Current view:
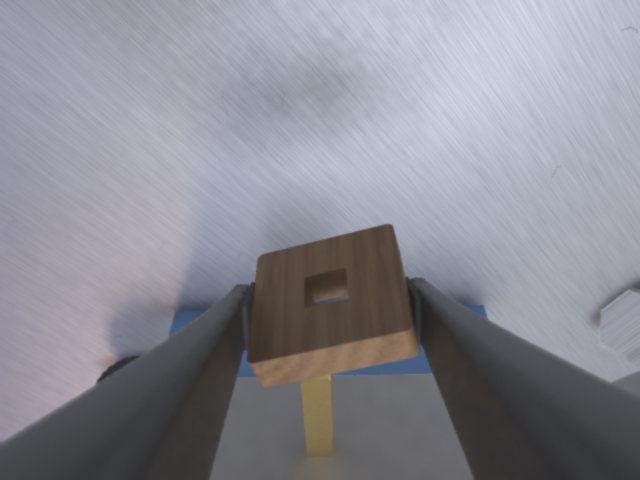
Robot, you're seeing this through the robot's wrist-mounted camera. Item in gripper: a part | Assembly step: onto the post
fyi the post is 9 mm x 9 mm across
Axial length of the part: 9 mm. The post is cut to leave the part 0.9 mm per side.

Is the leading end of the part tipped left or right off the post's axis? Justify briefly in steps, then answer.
Leading end at (335, 312)
10 mm back along its center line: (324, 285)
If it were straight, that would be at (335, 284)
The difference has a component of 10.6 px left
At about 4.15 px/mm, that's 10.6 / 4.15 = 2.6 mm
Its tail end leans asin(2.6 / 10) = 15° that way, so its leading end points right
=> right
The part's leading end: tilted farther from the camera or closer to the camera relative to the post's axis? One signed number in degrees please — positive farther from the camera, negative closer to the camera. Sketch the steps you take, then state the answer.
Leading end at (335, 312)
10 mm back along its center line: (324, 285)
If it were straight, that would be at (335, 284)
The difference has a component of 0.3 px farther from the camera
At about 2.87 px/mm, that's 0.3 / 2.87 = 0.1 mm
Its tail end leans asin(0.1 / 10) = 1° that way, so its leading end points closer to the camera
=> -1
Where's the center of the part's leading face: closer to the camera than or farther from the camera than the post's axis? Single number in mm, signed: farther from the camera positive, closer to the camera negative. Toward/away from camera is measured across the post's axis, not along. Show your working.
Leading end at (335, 312), post at (315, 368)
Gap along the axis ≈ 35.9 mm
Pushed straight on, it lands at (337, 398)
Its miss has a component of 30.6 px closer to the camera
Scale that way ≈ 2.77 px/mm
Offset = 30.6 / 2.77 = 11.0 mm
=> -11.0
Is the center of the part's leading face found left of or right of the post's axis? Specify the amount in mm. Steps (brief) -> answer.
Leading end at (335, 312), post at (315, 368)
Gap along the axis ≈ 35.9 mm
Pushed straight on, it lands at (337, 398)
Its miss has a component of 20.6 px right
Scale that way ≈ 3.34 px/mm
Offset = 20.6 / 3.34 = 6.2 mm
=> right, 6.2 mm
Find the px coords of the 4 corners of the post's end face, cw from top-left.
(303, 358), (328, 358), (328, 378), (302, 379)
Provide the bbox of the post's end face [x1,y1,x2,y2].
[302, 358, 328, 379]
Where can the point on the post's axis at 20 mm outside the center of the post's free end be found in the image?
(313, 324)
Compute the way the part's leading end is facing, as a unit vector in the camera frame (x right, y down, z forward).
[0.28, 0.75, 0.60]
